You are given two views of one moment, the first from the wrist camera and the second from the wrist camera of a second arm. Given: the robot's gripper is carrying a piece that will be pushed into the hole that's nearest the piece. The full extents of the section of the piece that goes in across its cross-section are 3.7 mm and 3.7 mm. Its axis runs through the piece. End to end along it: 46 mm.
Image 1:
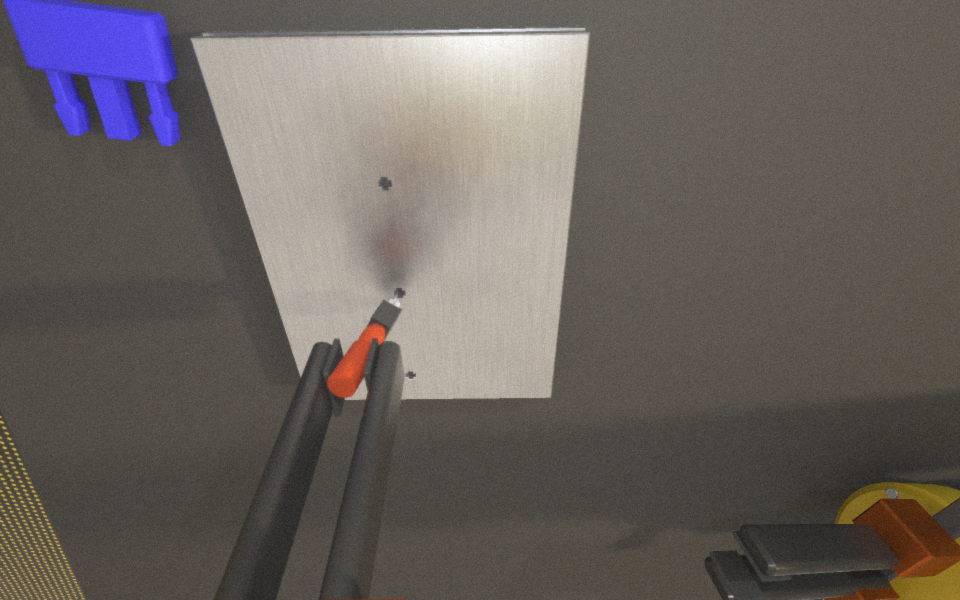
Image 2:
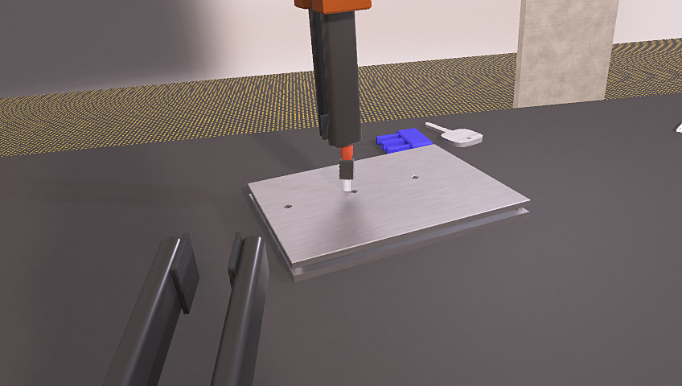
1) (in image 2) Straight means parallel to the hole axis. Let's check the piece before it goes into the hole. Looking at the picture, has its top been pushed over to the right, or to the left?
Right

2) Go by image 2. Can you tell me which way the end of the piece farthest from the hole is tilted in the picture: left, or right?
Right

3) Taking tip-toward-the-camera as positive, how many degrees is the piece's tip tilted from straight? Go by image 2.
12 degrees

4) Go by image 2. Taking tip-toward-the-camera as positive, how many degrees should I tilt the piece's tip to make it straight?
-12 degrees

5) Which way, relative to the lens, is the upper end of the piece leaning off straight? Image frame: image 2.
Away from the lens

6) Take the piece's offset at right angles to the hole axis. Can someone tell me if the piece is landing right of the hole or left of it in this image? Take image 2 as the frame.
It's landing left of it.

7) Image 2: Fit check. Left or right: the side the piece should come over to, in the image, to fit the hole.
Right
